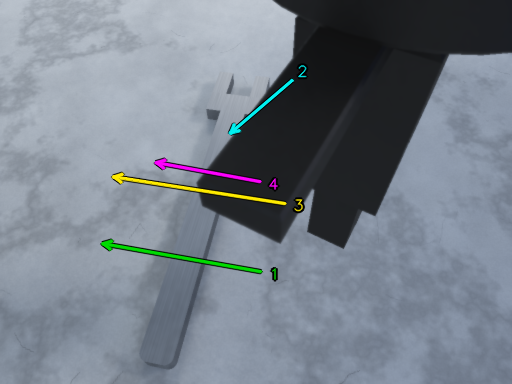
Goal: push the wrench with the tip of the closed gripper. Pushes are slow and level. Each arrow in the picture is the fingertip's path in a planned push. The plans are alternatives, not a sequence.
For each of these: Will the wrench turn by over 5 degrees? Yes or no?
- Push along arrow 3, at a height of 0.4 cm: Yes
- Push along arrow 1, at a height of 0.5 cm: Yes
